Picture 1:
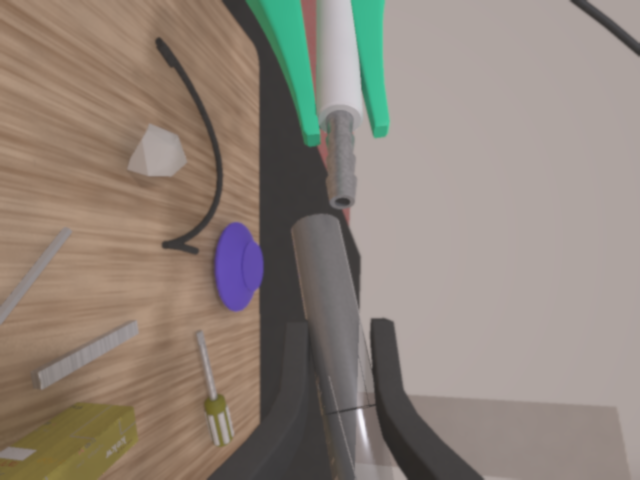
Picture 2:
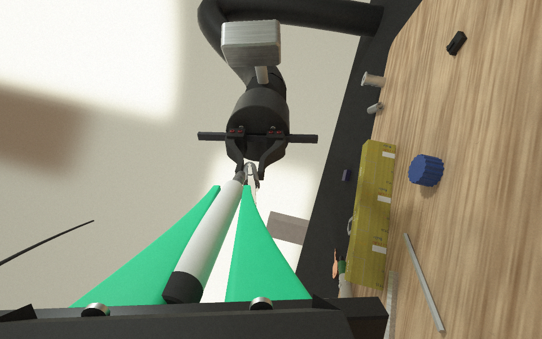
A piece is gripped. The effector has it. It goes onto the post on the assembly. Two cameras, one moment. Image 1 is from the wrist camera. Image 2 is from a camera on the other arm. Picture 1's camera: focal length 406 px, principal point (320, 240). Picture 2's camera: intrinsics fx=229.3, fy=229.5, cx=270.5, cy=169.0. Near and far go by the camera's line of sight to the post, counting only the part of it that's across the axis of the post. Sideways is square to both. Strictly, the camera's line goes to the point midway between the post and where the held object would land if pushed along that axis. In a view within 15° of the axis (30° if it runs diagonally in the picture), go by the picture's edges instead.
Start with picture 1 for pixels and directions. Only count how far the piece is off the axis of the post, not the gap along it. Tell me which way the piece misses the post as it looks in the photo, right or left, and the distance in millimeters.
Left, 7.0 millimeters

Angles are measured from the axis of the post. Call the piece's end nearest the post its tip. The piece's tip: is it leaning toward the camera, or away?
toward

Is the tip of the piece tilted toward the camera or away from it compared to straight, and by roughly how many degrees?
Toward the camera, 2.3°

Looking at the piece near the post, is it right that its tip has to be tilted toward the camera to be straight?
No

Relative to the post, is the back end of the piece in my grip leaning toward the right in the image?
Yes

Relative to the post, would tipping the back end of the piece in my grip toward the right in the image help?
No

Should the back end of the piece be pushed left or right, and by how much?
Left, 9.8°

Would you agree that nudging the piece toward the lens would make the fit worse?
No

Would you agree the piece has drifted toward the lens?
No

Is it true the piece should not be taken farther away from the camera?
Yes
